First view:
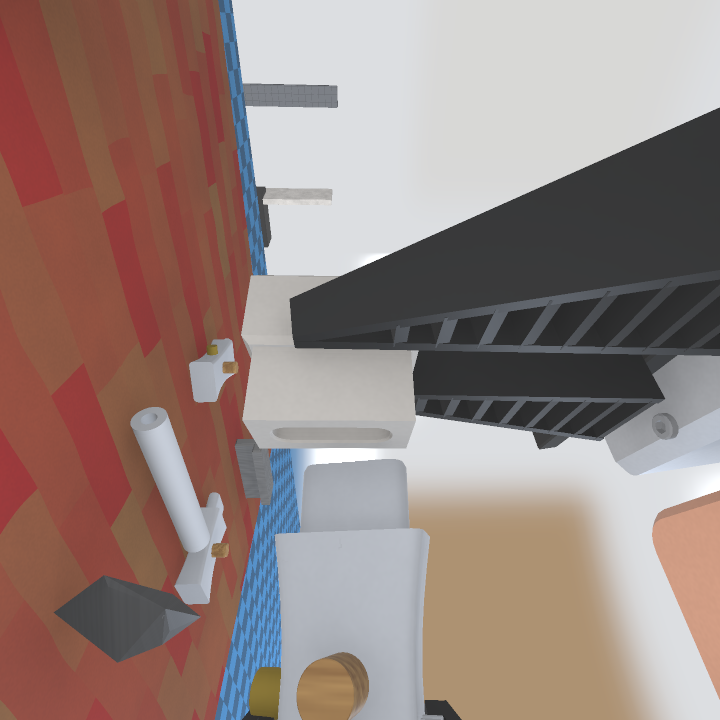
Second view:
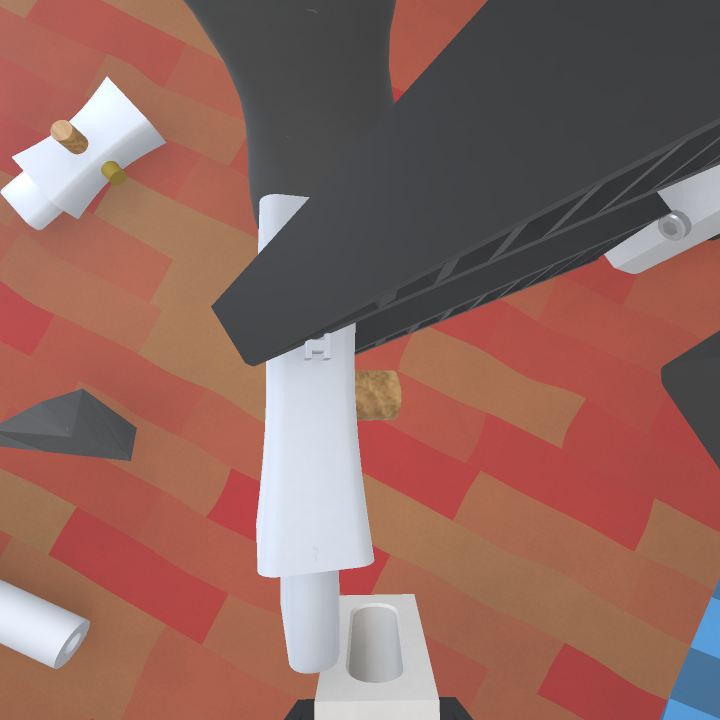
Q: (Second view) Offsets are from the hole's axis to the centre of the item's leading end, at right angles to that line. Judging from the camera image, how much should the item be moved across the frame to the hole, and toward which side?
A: 8 mm toward the right
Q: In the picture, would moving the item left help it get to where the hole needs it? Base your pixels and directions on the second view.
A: No
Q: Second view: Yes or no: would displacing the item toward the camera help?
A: No
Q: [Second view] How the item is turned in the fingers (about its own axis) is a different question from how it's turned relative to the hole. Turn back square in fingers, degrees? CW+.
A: +15°
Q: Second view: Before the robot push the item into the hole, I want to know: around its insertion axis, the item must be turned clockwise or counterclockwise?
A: Clockwise
